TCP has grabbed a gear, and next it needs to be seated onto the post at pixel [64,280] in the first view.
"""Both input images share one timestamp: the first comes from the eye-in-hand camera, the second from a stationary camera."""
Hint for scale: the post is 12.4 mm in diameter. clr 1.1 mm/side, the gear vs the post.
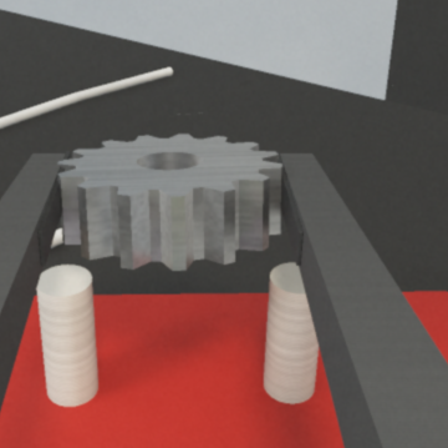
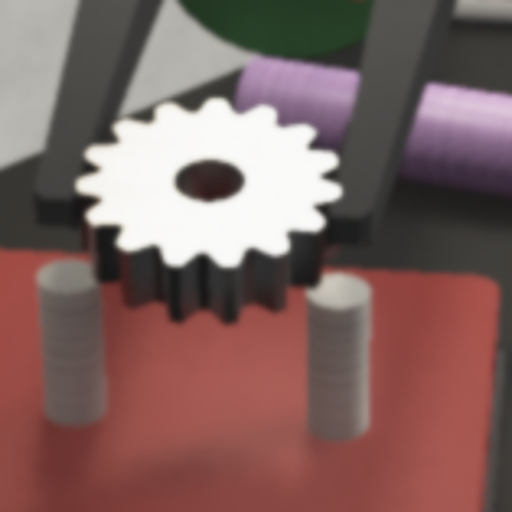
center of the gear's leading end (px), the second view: (210, 241)
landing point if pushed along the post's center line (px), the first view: (171, 269)
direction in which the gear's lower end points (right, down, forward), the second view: [-0.02, 0.72, 0.70]
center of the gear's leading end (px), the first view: (171, 224)
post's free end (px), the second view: (338, 291)
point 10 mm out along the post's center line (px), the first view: (61, 241)
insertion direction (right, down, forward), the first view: [0.00, 0.91, 0.40]
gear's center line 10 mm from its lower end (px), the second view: (210, 200)

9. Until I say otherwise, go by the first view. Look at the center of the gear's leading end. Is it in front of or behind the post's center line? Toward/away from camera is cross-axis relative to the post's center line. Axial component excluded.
behind

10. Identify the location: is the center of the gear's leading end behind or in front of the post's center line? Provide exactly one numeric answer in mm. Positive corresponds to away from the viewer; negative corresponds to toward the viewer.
1.7
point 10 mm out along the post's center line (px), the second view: (338, 246)
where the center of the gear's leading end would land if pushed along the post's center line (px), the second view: (211, 294)
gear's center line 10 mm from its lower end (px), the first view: (170, 181)

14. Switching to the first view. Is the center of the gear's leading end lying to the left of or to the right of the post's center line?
right

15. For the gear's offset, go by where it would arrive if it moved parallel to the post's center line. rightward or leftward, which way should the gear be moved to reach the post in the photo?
leftward
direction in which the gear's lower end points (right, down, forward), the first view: [0.02, 0.97, 0.25]

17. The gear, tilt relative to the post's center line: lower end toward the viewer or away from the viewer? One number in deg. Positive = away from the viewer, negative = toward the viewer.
-9

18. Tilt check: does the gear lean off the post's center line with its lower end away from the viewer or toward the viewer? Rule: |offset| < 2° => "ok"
toward
